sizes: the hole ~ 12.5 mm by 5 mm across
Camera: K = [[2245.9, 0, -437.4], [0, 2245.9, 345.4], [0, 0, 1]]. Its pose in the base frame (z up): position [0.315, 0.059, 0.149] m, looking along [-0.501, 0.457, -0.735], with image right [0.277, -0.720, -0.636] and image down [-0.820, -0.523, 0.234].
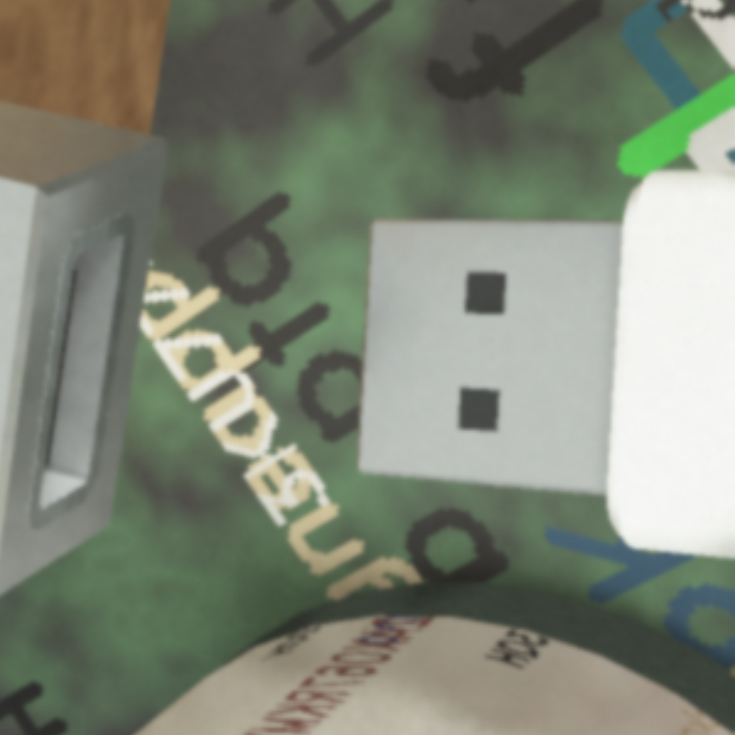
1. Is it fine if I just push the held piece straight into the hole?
No. Tilt the held piece's tail end 11° down in the image and 8° away from the camera, pivoting on its tip. Roll it 14° counterclockwise, as seen from its tail end. Shift the held piece 5.0 mm down in the image and 11.7 mm towards the camera. Then slide it straight in.
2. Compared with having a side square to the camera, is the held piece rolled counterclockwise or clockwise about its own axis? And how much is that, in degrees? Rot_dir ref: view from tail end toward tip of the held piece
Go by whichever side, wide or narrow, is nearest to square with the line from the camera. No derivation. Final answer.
0°
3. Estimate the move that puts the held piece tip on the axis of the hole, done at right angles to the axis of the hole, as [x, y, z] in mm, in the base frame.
[-0.7, -0.2, 12.7]
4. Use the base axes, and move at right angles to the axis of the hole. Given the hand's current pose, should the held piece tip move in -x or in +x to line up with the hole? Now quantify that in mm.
-x, 0.7 mm
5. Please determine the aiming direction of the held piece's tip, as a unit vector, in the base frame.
[-0.51, 0.86, -0.07]
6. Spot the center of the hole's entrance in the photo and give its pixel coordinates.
(81, 372)
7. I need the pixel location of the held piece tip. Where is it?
(381, 346)
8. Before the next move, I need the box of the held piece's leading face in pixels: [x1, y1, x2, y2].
[353, 217, 408, 472]
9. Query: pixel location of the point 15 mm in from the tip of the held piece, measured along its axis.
(719, 363)
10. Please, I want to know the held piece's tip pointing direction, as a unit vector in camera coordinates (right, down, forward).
[-0.72, -0.05, 0.70]
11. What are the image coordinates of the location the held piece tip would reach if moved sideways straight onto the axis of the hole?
(271, 429)
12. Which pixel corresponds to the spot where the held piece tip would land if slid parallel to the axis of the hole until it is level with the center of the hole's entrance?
(201, 298)
